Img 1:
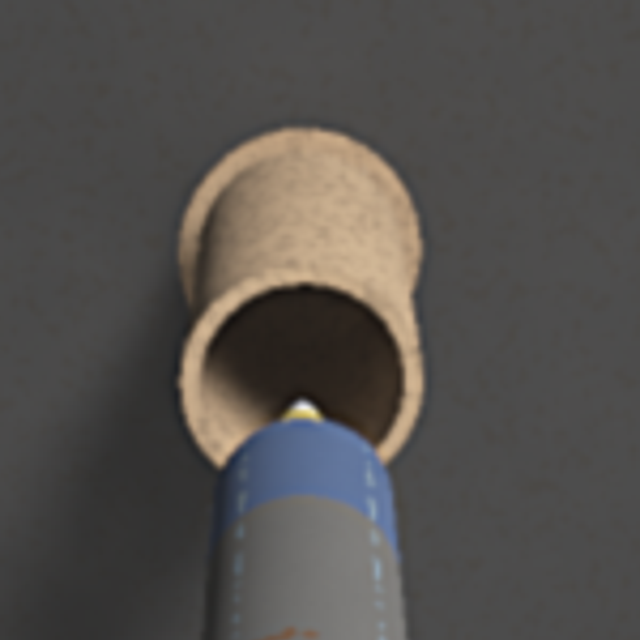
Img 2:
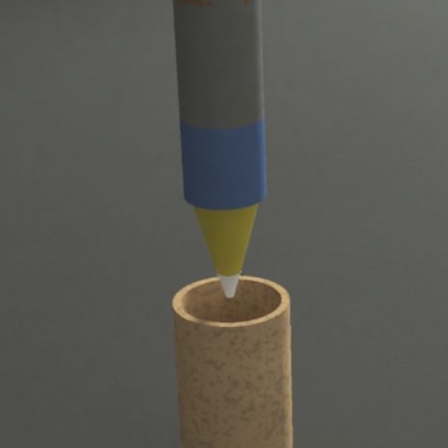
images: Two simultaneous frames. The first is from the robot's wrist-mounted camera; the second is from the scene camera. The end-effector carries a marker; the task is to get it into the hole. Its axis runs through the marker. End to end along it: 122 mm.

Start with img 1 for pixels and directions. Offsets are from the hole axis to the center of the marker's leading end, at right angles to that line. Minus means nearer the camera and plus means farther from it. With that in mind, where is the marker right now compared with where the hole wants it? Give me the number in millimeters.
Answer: +1.9 mm
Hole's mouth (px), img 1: (301, 385)
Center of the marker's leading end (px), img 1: (301, 411)
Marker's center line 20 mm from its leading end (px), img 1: (302, 497)
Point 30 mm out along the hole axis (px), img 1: (304, 517)
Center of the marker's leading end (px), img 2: (229, 296)
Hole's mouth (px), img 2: (231, 300)
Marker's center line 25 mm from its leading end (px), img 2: (224, 176)
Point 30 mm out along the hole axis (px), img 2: (225, 157)
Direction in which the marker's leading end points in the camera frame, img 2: [0.02, 0.91, 0.41]
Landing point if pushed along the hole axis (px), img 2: (230, 304)
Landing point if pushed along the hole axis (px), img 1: (301, 404)
